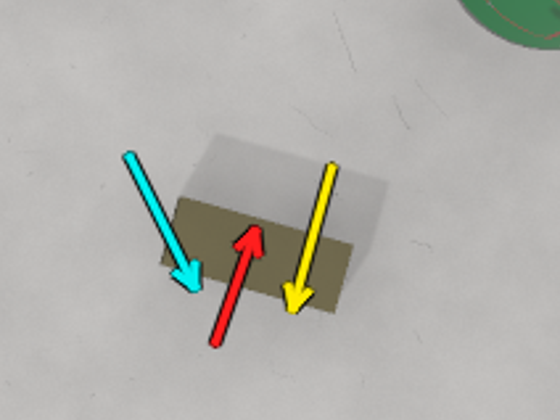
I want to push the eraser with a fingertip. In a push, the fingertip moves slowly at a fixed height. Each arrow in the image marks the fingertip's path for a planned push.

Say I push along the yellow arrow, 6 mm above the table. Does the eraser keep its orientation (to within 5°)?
No
